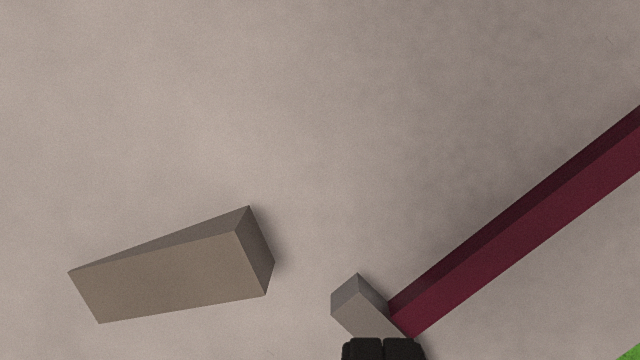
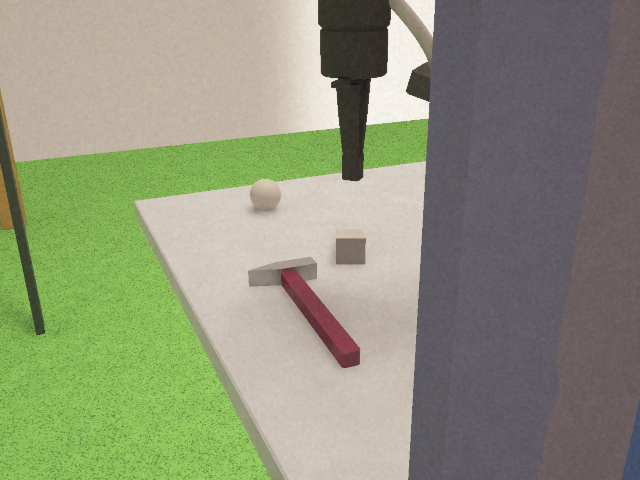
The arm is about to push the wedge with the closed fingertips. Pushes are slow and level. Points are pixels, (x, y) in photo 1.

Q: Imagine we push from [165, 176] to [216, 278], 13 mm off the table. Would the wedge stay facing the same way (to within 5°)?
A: No.
